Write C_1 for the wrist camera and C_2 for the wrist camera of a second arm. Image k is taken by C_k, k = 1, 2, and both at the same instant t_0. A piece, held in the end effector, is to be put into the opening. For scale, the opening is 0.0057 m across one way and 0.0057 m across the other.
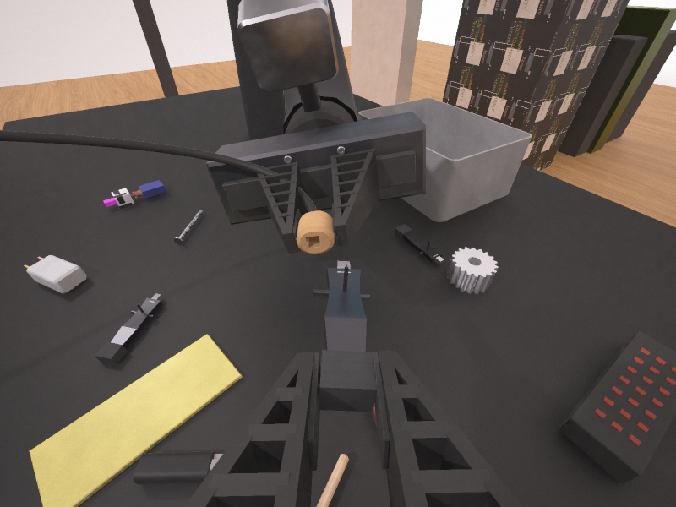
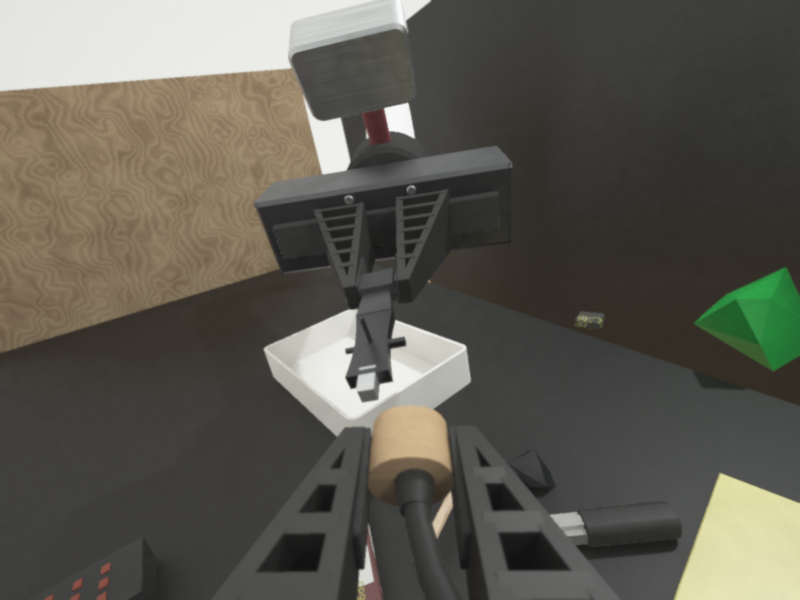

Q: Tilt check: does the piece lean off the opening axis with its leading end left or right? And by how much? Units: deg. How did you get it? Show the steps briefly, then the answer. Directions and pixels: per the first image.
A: Leading end at (343, 266)
50 mm back along its center line: (345, 356)
If it were straight, that would be at (349, 368)
The difference has a component of 4.4 px left
At about 3.41 px/mm, that's 4.4 / 3.41 = 1.3 mm
Its back end leans asin(1.3 / 50) = 1° that way, so its leading end points right
=> right, 1 degree
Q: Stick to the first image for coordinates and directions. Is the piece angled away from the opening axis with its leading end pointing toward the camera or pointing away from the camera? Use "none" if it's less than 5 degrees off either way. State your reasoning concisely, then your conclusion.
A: If it were straight, the piece would be seen about 38° from end-on
It's seen about 31° from end-on
Its back end leans 38 - 31 = 7° toward the camera, so its leading end points away from the camera
=> away
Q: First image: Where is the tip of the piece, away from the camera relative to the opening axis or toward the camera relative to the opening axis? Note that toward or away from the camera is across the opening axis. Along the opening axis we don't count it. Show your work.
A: The first image: leading end at (343, 266), opening at (313, 242)
The second image: leading end at (367, 396), opening at (412, 423)
Let g be the gap along the axis, d the offset away from the first image's camera, and s the offset to the right in the first image
s ≈ 13.2 mm
In the first image it looks 9.1 mm out along the axis: 0.55 g + 0.83 d - 0.07 s = 9.1
In the second image it looks 7.7 mm out along the axis: 0.72 g - 0.69 d - 0.12 s = 7.7
Solving: g = 15.0 mm, d = 2.2 mm
=> away
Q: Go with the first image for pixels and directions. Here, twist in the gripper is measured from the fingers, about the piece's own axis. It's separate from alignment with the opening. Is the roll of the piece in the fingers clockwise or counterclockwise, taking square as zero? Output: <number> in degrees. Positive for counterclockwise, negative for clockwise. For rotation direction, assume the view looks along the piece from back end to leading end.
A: -5
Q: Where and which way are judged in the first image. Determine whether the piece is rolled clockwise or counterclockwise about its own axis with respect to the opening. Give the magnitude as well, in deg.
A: clockwise, 13 degrees
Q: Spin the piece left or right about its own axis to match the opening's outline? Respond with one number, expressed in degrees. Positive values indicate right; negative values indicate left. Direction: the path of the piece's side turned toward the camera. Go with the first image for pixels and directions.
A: -13
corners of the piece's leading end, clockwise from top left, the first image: (337, 260), (349, 261), (348, 271), (337, 270)
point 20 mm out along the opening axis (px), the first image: (311, 269)
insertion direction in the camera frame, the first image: [-0.02, -0.58, 0.82]
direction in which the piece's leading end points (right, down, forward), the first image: [0.00, -0.48, 0.87]
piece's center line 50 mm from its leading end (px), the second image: (377, 298)
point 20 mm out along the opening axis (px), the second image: (411, 371)
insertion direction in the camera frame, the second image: [-0.01, 0.46, -0.89]
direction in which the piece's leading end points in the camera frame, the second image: [-0.01, 0.56, -0.83]
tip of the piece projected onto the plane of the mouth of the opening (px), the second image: (362, 437)
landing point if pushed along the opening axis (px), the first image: (342, 246)
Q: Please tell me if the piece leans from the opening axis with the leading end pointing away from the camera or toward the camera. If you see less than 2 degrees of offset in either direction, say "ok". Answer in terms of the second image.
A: away
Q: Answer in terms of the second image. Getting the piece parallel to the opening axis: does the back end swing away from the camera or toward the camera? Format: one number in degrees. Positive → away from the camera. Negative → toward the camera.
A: 7
